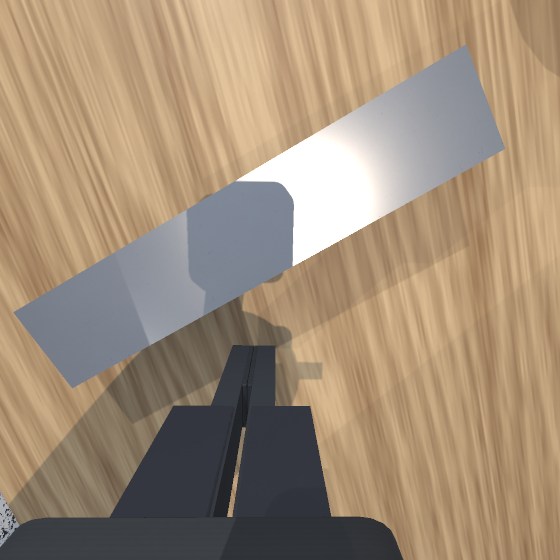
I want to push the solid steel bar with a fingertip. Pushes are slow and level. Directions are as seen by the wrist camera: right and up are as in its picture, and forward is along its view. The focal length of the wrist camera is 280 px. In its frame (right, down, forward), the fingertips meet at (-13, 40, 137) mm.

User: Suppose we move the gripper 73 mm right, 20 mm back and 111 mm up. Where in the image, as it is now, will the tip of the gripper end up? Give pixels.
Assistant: (422, 111)

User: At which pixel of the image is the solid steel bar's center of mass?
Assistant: (252, 233)

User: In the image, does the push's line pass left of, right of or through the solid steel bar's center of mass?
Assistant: Right of it

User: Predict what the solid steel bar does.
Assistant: It slides, and turns counterclockwise by about 15° (seen from above).

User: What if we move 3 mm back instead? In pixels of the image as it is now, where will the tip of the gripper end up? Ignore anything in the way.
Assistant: (253, 363)

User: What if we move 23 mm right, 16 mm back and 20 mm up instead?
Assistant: (304, 327)
